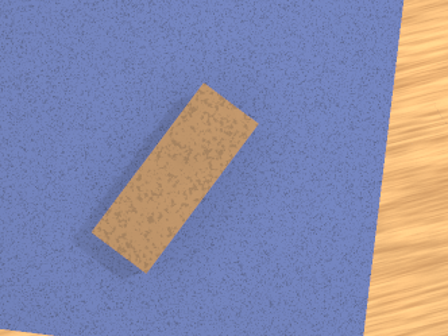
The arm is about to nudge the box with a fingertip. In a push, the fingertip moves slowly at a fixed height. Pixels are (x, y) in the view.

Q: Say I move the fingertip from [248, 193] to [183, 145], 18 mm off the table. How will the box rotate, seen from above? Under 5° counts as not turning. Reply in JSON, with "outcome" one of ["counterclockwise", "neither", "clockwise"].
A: {"outcome": "counterclockwise"}
